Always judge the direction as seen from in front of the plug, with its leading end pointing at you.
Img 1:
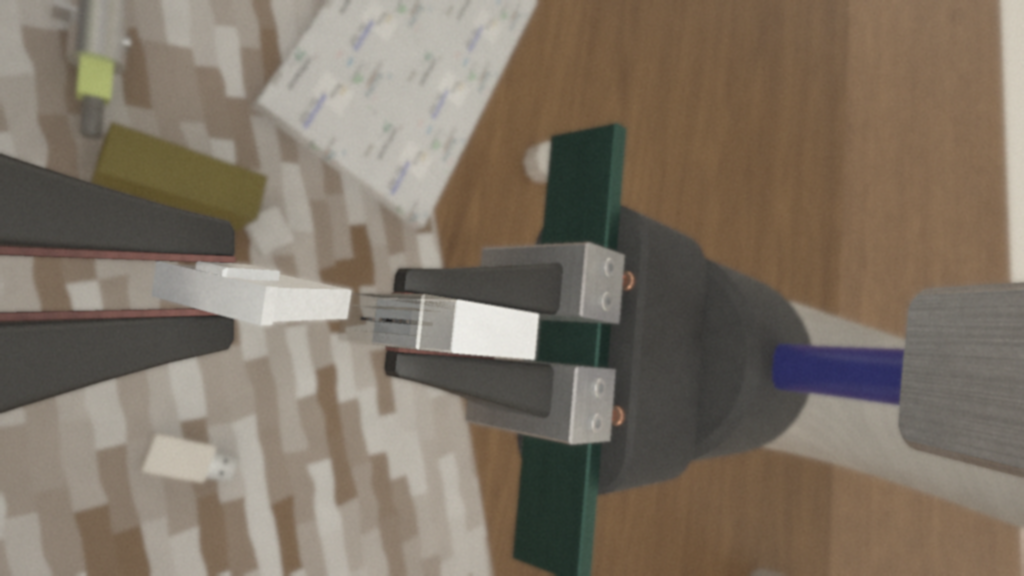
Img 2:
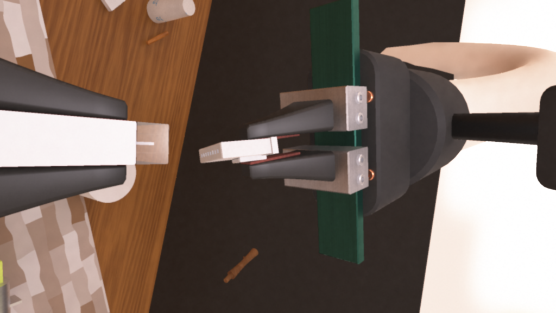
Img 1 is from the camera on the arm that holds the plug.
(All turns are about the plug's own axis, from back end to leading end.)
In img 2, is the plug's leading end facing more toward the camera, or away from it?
toward
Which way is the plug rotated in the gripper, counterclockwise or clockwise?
counterclockwise
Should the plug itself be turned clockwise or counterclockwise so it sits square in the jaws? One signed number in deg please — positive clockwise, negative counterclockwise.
10
